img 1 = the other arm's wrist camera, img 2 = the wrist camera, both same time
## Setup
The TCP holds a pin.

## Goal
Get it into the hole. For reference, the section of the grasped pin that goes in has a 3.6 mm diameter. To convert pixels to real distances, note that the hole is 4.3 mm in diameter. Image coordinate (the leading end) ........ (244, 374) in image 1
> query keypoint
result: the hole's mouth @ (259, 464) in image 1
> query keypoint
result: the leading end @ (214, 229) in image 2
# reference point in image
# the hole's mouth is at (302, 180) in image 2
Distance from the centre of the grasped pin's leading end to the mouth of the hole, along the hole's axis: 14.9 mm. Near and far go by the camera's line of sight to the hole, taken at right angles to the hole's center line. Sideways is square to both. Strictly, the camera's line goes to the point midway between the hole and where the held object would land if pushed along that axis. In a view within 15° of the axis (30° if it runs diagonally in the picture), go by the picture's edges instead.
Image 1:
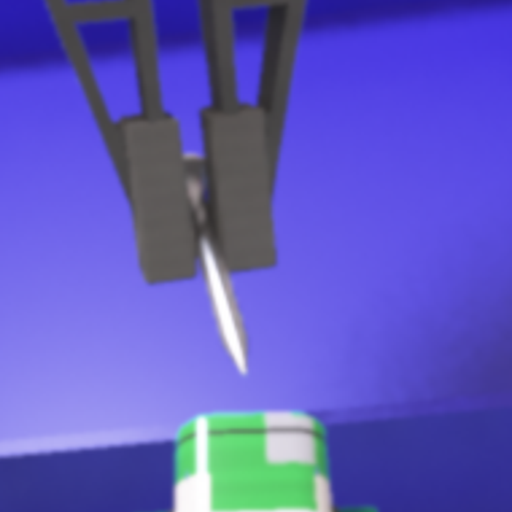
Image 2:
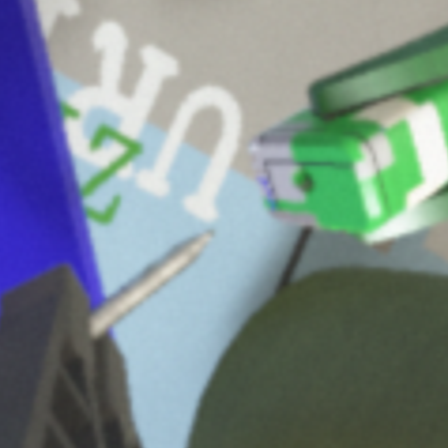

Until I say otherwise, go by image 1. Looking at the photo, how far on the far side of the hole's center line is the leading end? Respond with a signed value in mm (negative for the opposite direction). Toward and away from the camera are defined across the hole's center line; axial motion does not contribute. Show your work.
Image 1: leading end at (244, 374), hole at (259, 464)
Image 2: leading end at (214, 229), hole at (302, 180)
Let g be the gap along the axis, d the offset away from image 1's camera, and s the offset to the right in image 1
s ≈ -1.4 mm
In image 1 it looks 10.9 mm out along the axis: 0.87 g - 0.48 d = 10.9
In image 2 it looks 14.3 mm out along the axis: 0.76 g + 0.58 d - 0.28 s = 14.3
Solving: g = 15.0 mm, d = 4.4 mm
Answer: +4.4
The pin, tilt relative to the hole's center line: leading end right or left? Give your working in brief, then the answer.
Leading end at (244, 374)
30 mm back along its center line: (200, 219)
If it were straight, that would be at (239, 190)
The difference has a component of 40.8 px left
At about 7.3 px/mm, that's 40.8 / 7.3 = 5.6 mm
Its back end leans asin(5.6 / 30) = 11° that way, so its leading end points right
Answer: Right
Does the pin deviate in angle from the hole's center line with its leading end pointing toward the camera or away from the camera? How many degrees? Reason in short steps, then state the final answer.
Leading end at (244, 374)
30 mm back along its center line: (200, 219)
If it were straight, that would be at (239, 190)
The difference has a component of 23.4 px away from the camera
At about 5.02 px/mm, that's 23.4 / 5.02 = 4.7 mm
Its back end leans asin(4.7 / 30) = 9° that way, so its leading end points toward the camera
Answer: 9° toward
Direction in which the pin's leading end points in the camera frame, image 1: [0.24, 0.72, -0.66]
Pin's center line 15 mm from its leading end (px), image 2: (136, 290)
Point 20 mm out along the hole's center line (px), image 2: (207, 239)
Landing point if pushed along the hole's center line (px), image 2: (283, 187)
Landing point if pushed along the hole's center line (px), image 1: (247, 484)
